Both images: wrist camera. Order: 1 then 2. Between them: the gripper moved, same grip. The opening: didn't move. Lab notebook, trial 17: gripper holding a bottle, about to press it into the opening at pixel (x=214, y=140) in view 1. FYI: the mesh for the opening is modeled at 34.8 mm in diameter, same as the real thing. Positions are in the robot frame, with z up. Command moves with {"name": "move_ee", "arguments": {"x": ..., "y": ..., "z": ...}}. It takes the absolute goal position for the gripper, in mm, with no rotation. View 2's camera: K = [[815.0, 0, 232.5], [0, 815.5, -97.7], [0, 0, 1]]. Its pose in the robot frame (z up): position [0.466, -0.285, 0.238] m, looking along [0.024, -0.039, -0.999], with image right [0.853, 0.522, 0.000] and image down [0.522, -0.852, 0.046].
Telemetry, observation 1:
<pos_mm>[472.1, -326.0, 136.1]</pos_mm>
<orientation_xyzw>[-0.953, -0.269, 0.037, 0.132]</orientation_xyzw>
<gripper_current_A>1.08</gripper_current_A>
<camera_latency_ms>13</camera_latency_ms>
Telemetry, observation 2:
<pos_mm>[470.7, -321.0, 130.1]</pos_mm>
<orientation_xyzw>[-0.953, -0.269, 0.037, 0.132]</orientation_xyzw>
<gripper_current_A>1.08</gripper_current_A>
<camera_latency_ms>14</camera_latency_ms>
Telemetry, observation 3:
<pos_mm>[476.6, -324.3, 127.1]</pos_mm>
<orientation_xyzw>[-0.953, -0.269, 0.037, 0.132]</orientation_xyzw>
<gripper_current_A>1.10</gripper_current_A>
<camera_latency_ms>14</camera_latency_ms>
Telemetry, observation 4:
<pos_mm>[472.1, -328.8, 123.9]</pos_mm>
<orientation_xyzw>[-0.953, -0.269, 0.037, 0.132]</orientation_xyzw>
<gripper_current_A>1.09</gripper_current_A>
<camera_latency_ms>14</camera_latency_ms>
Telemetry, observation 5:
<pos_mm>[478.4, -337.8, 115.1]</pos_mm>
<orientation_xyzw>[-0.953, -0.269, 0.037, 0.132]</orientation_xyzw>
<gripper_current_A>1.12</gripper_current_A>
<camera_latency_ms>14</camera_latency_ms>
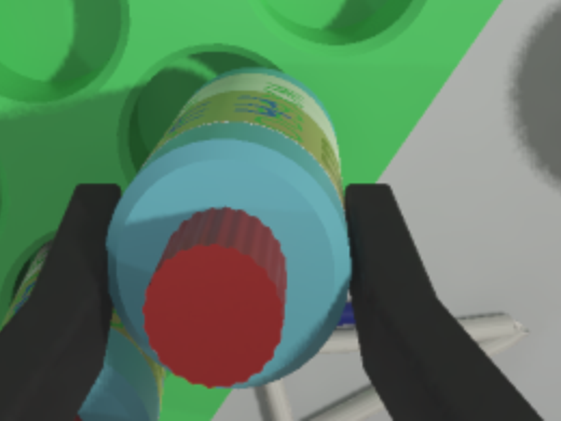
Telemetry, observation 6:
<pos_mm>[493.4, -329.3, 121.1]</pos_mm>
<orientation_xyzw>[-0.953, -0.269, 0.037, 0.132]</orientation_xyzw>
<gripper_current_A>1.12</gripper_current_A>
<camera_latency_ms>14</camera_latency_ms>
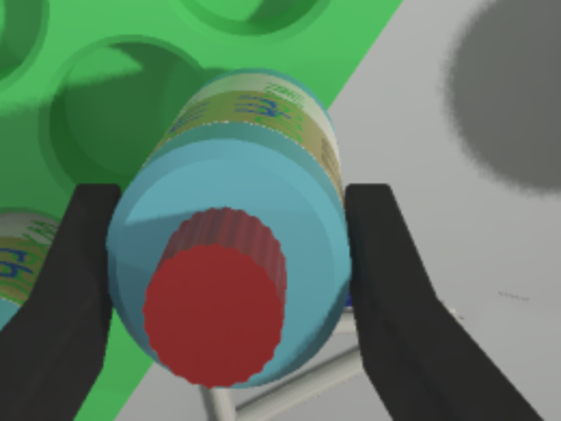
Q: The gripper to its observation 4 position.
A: {"name": "move_ee", "arguments": {"x": 472.1, "y": -328.8, "z": 123.9}}
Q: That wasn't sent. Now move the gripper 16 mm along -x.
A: {"name": "move_ee", "arguments": {"x": 477.4, "y": -329.3, "z": 121.1}}
